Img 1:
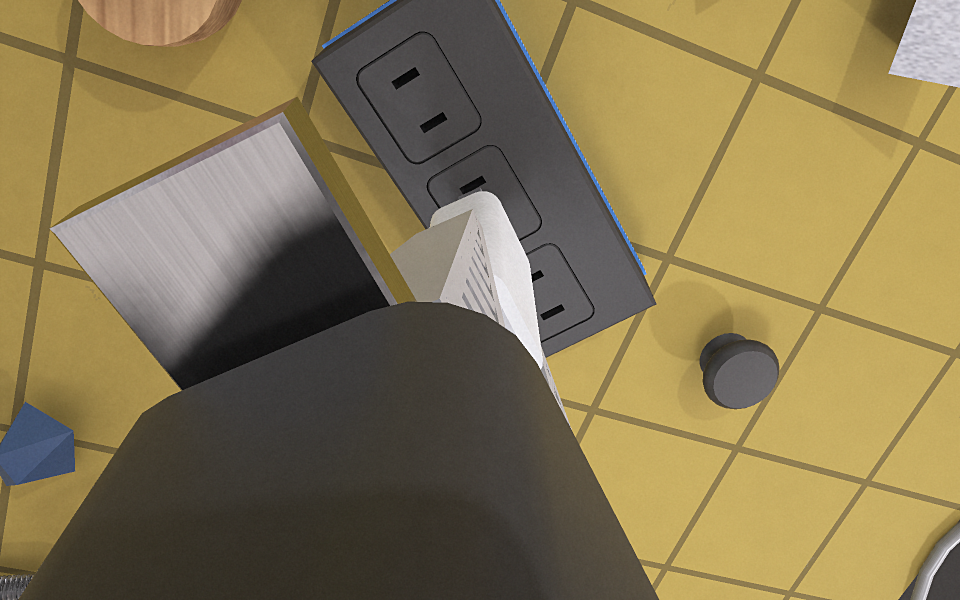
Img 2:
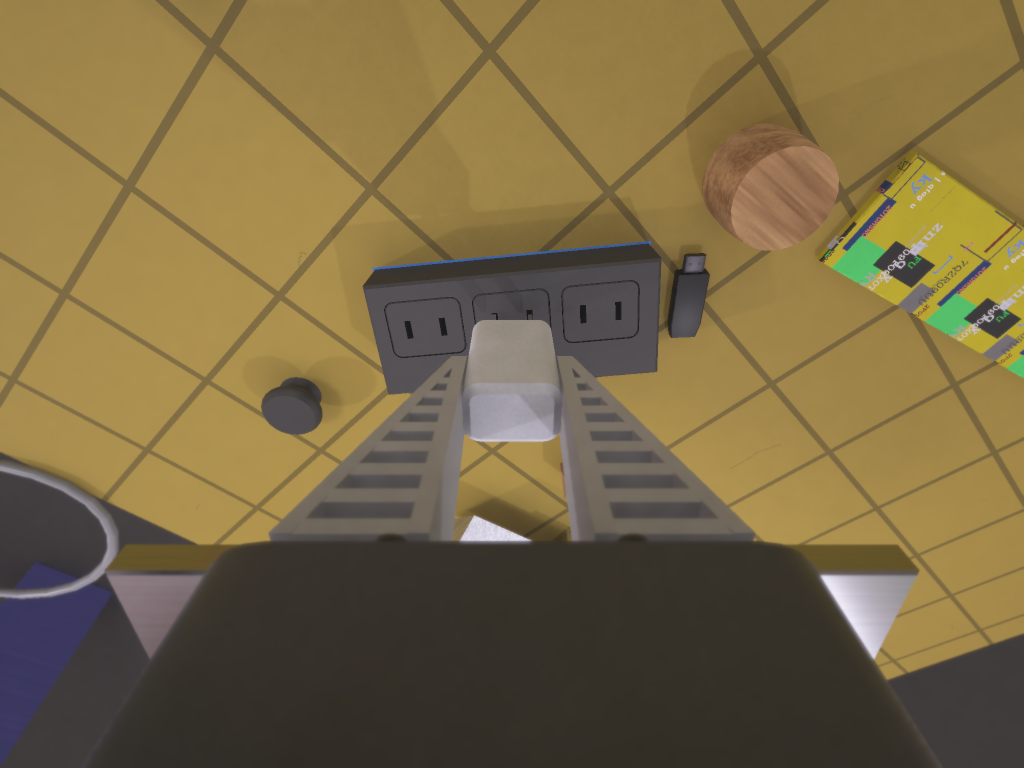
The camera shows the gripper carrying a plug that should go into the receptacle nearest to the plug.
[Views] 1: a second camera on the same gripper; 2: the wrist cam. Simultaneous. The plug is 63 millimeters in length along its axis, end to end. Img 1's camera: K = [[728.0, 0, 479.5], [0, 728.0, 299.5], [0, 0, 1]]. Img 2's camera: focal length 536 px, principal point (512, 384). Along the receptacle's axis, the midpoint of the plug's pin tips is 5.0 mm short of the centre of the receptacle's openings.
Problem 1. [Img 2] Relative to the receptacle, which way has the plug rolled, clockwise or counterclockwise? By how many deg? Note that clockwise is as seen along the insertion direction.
clockwise, 6°
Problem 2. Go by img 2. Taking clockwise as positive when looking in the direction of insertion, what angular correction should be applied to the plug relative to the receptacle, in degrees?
-6°
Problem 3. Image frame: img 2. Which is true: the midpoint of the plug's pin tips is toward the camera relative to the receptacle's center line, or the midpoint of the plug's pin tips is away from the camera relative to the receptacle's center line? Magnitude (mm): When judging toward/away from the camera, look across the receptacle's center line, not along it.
toward, 1.4 mm
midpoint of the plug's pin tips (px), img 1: (480, 214)
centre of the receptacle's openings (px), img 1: (485, 204)
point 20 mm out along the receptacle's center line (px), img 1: (485, 235)
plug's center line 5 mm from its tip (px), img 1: (480, 222)
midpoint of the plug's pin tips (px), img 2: (511, 322)
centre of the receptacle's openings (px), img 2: (512, 320)
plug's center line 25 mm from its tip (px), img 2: (511, 352)
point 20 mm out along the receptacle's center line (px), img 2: (512, 343)
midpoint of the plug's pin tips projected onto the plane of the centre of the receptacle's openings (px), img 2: (511, 317)
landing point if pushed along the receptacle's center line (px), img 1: (480, 207)
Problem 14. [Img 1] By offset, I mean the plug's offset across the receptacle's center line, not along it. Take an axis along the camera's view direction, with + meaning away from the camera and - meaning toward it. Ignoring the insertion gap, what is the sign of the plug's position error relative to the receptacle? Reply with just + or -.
+
